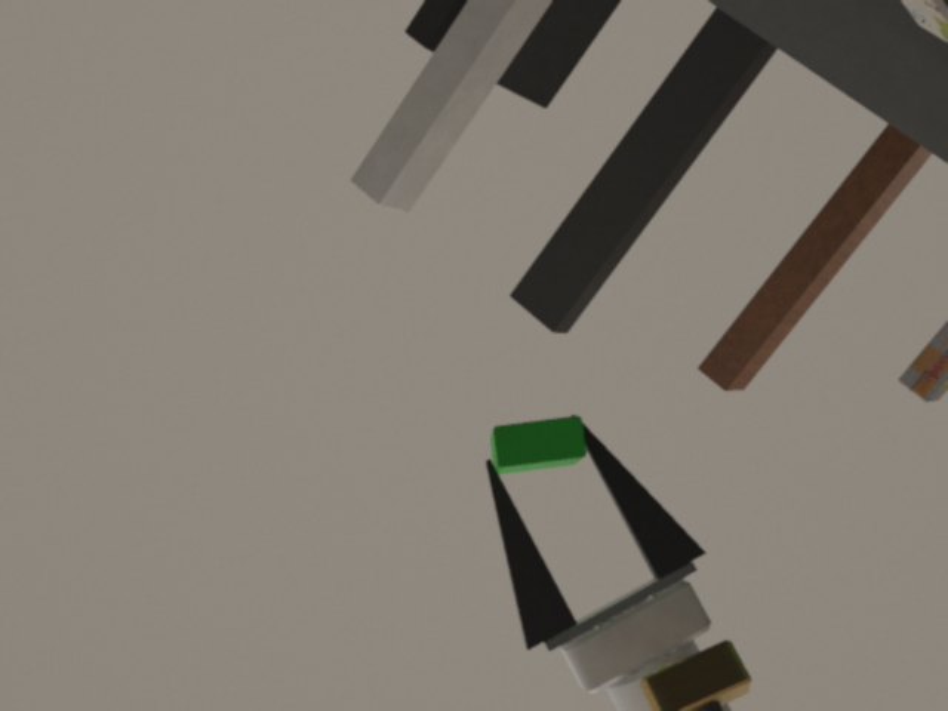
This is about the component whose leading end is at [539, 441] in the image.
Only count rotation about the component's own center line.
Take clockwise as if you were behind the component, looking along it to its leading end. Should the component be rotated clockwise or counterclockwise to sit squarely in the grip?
clockwise

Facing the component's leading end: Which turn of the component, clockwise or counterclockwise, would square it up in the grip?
counterclockwise

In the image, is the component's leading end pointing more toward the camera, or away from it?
toward

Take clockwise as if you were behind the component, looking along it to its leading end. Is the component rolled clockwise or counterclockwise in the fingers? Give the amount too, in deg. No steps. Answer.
counterclockwise, 20°

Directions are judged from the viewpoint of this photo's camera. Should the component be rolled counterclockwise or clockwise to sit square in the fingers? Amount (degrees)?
counterclockwise, 20°
